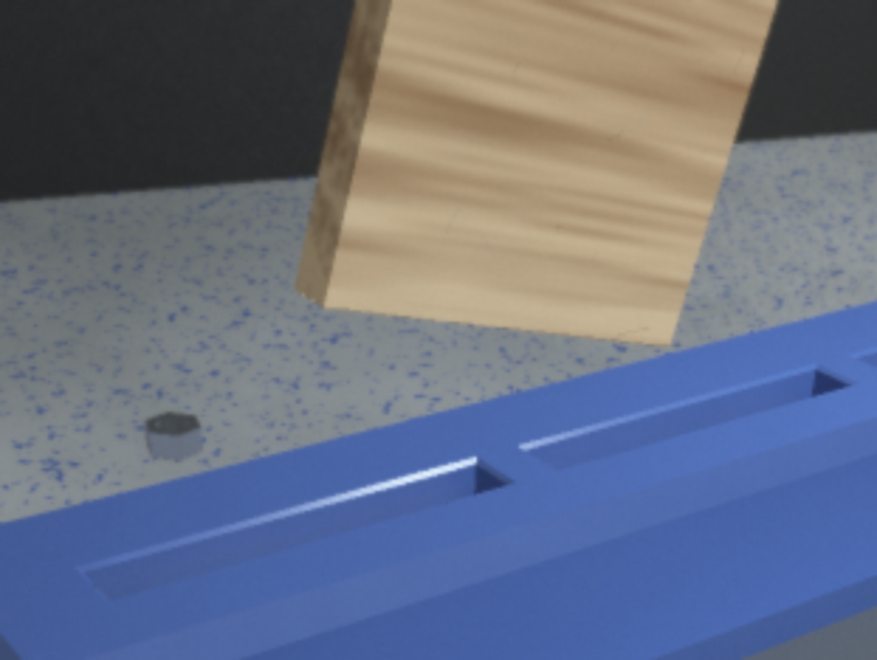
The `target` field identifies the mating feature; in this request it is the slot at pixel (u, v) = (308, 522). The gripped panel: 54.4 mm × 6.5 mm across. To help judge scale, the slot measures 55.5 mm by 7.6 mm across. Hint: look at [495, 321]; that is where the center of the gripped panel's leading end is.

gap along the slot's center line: 21.2 mm
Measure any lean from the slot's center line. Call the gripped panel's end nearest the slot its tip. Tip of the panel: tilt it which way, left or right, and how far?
13° to the right
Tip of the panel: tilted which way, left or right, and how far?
13° to the left
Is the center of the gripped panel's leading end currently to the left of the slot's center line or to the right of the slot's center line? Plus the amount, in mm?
right, 22.3 mm
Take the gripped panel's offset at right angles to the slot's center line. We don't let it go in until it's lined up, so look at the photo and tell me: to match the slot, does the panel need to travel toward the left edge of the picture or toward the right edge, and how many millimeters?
Toward the left edge, 22.3 mm
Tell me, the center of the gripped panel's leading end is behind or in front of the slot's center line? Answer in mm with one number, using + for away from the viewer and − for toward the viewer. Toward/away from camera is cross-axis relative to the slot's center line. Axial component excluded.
12.9
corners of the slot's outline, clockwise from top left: [81, 568], [475, 459], [510, 482], [110, 597]
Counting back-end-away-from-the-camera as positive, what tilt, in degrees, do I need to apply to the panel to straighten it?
-10 degrees
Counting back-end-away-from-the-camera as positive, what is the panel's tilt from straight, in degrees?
10 degrees
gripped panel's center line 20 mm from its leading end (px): [540, 154]
